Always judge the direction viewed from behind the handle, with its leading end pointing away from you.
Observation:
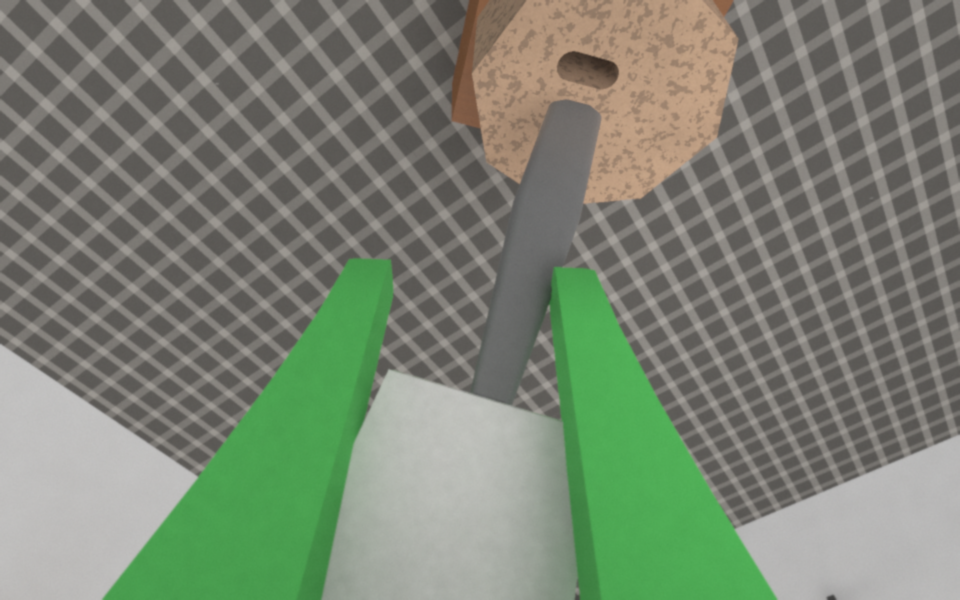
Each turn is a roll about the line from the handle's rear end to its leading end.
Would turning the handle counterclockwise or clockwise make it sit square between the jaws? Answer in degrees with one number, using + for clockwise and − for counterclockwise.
-6

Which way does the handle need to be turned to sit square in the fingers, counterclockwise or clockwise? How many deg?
Counterclockwise, 6 degrees
